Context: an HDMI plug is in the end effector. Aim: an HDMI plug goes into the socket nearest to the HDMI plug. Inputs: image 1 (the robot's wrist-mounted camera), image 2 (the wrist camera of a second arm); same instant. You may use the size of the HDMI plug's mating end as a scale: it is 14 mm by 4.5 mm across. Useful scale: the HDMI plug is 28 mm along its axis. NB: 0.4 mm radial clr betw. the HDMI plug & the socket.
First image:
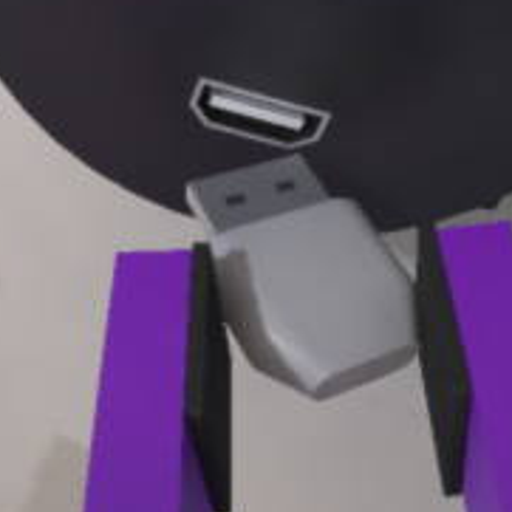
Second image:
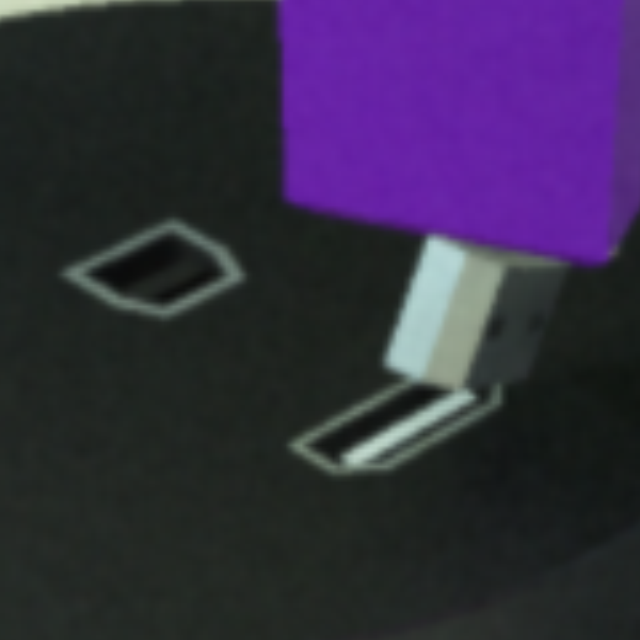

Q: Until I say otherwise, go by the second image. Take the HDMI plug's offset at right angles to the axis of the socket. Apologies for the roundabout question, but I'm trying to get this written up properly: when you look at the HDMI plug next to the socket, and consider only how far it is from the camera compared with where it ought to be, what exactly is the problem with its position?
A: It's too close to the camera

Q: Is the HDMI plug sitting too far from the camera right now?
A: No

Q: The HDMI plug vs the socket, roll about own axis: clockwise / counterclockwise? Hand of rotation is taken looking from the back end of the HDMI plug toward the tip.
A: counterclockwise

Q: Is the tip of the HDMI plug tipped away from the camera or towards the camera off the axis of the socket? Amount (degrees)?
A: 19.7 degrees towards

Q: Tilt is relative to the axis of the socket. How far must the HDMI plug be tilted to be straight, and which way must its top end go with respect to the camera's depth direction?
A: 19.7 degrees, top end toward the camera

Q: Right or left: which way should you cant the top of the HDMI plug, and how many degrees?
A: Left, 18.9 degrees

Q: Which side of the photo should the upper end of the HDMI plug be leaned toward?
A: The left.
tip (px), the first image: [241, 179]
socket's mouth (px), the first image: [257, 117]
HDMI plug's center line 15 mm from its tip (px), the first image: [303, 276]
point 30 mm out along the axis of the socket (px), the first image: [262, 309]
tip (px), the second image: [463, 373]
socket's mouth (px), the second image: [410, 416]
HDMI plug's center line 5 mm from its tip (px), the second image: [489, 300]
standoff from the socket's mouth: 5.9 mm
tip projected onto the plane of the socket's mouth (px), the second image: [462, 449]
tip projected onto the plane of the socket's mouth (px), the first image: [241, 147]

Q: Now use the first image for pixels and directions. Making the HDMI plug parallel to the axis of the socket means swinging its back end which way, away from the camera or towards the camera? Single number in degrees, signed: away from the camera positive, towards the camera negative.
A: -10.1

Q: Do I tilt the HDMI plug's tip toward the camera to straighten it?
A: No.
